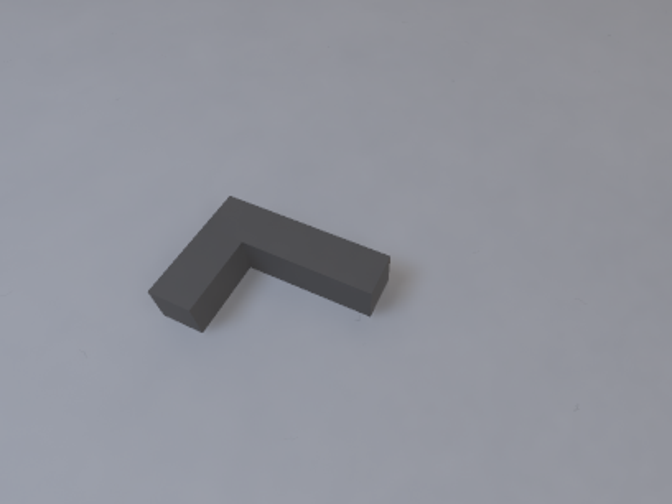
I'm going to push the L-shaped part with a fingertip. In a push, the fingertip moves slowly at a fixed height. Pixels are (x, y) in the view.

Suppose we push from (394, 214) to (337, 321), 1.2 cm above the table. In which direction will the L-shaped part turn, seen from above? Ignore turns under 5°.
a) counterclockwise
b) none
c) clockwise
c
